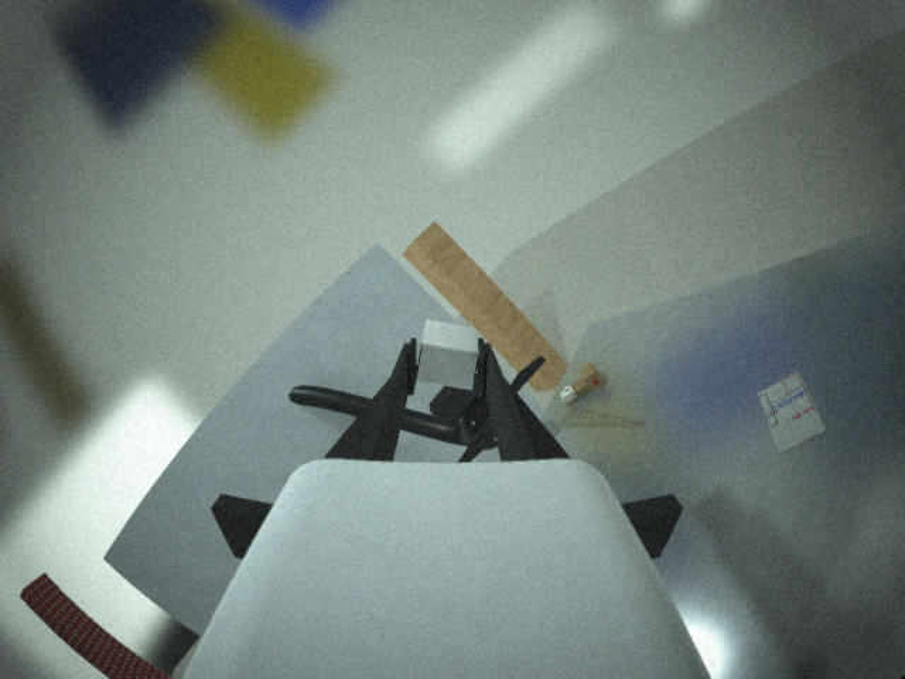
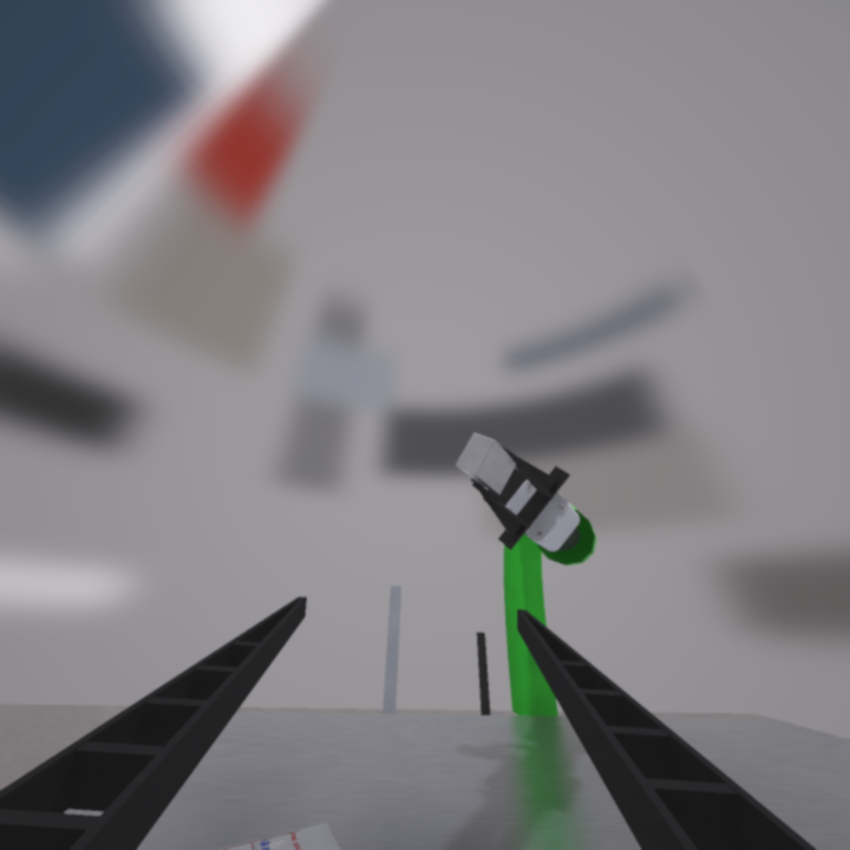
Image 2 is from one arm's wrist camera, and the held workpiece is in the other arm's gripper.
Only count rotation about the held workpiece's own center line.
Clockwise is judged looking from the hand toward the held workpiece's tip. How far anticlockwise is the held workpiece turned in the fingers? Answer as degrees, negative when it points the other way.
-10
